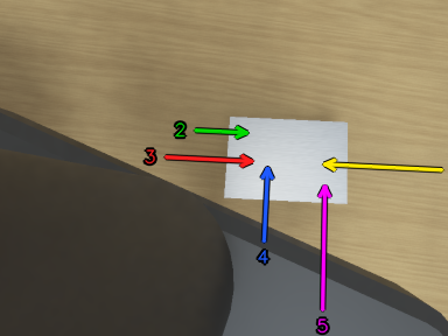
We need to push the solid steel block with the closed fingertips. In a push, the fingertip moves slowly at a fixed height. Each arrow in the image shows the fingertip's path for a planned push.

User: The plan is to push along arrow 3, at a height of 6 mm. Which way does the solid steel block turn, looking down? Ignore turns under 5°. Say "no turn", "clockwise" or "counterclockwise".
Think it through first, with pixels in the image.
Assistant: The push goes from [166, 157] to [251, 161].
In the image, it goes mostly right.
The center of mass is at [286, 161].
The push's line passes through the center of mass.
Pushing right, through the center of mass, slides it with almost no turn.
Answer: no turn
